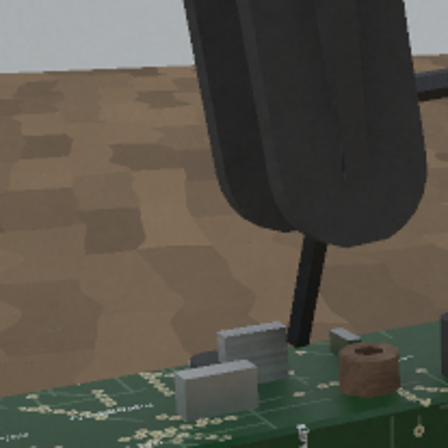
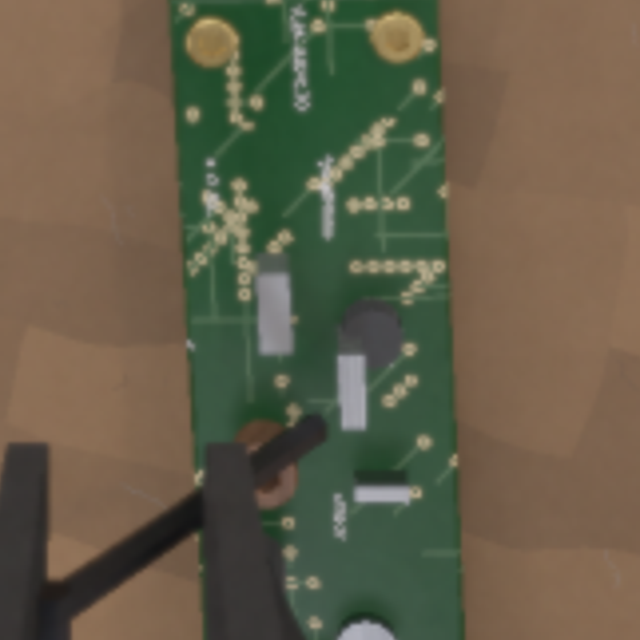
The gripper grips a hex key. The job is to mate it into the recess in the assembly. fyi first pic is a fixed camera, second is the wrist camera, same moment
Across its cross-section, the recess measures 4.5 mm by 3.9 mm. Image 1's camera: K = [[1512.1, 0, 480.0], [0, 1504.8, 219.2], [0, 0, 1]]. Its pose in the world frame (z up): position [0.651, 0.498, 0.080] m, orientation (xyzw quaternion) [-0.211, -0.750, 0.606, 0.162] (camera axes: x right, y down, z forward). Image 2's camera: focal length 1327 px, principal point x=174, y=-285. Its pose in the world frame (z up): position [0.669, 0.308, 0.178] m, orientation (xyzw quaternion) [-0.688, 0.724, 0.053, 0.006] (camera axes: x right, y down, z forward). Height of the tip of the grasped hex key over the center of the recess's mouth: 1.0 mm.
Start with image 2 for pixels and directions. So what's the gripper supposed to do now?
Swing the hex key's back end 36 degrees right and 6 degrees away from the camera, pivoting on its tip. Move the hex key 6.9 mm left and 7.7 mm away from the camera. Then slide it straight in.
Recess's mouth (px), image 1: x=368, y=350
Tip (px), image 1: x=298, y=339
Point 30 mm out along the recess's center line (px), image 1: x=362, y=138
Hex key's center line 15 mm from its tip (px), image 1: x=310, y=270
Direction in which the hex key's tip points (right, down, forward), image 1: [-0.20, 0.68, 0.71]
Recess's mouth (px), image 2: x=264, y=478
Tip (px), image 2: x=318, y=426
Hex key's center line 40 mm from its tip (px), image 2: x=96, y=579
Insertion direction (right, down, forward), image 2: [0.08, -0.07, 0.99]
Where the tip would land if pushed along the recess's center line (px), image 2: x=318, y=421
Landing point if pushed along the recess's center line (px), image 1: x=298, y=346
